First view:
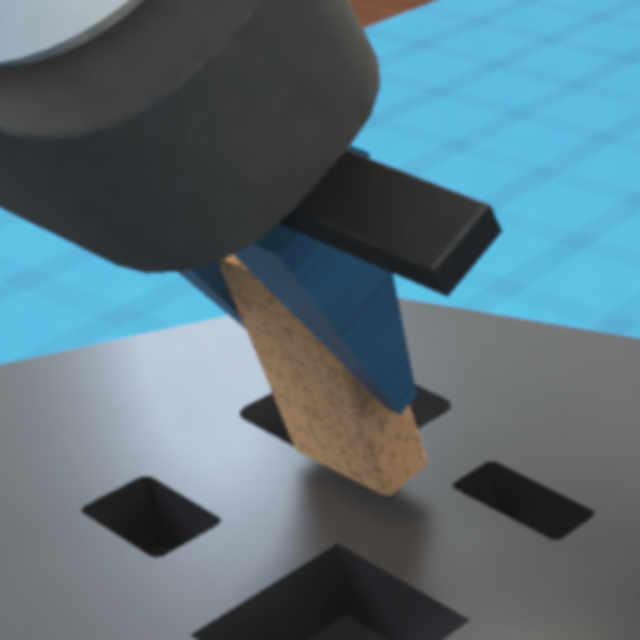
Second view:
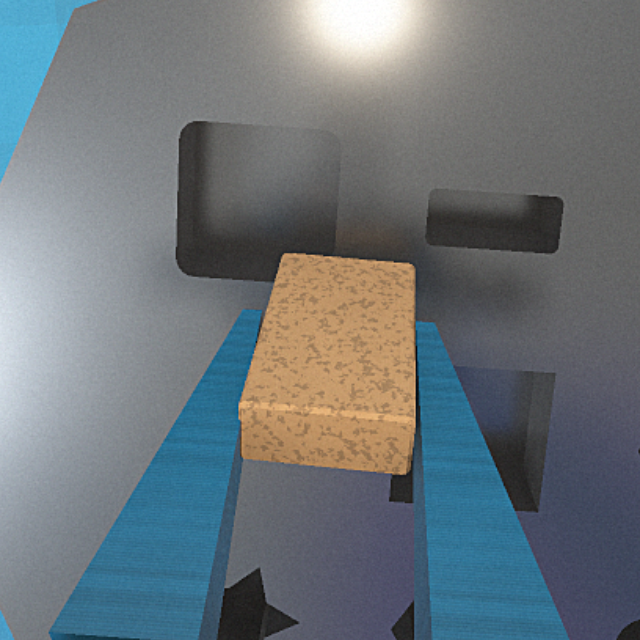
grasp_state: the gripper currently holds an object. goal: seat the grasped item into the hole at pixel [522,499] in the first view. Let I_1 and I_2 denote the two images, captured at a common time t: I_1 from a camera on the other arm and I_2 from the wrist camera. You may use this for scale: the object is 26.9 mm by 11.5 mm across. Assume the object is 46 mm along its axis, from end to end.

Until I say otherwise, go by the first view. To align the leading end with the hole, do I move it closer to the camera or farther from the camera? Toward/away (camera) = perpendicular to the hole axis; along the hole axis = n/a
closer

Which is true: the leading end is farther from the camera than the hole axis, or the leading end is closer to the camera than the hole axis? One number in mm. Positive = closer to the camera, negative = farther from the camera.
-11.5

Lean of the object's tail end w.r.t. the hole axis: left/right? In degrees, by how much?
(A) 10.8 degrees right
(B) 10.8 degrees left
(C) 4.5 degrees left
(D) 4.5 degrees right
B

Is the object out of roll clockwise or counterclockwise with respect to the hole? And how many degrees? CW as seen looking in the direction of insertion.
0.0 degrees

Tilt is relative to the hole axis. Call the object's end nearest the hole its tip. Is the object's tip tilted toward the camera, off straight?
No.

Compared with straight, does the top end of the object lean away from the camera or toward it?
toward

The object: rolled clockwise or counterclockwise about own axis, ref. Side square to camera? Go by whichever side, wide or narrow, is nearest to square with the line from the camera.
counterclockwise
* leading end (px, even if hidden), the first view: (361, 457)
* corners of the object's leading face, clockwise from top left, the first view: (298, 451), (335, 420), (426, 464), (389, 496)
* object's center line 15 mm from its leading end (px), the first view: (339, 398)
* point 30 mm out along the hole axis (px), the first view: (520, 362)
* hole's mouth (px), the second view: (494, 221)
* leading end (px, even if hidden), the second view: (347, 280)
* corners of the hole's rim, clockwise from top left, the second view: (429, 187), (564, 197), (557, 254), (424, 245)
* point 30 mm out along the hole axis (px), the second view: (523, 268)
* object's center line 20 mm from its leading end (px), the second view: (338, 340)
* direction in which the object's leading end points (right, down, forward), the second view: [0.08, -0.40, 0.91]
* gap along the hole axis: 3.6 mm
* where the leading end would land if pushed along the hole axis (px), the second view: (347, 275)
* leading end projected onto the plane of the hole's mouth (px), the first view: (363, 472)

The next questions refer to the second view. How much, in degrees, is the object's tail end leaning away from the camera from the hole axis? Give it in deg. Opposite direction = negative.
11.3

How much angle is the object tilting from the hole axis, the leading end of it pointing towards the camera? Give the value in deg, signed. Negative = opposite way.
11.3

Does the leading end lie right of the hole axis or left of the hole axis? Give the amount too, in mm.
32.1 mm left

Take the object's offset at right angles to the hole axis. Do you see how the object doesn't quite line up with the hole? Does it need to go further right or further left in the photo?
It needs to go further right.
